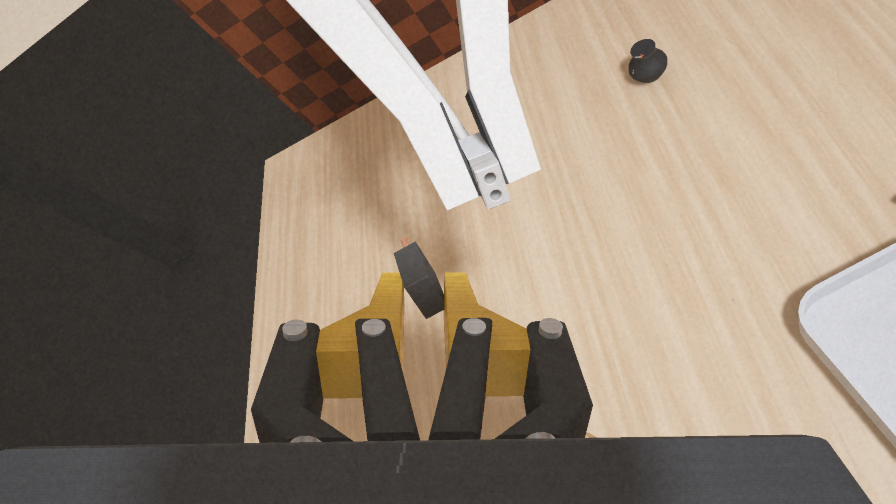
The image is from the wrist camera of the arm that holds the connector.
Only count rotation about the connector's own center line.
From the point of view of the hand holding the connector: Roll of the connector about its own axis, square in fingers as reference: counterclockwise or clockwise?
Counterclockwise
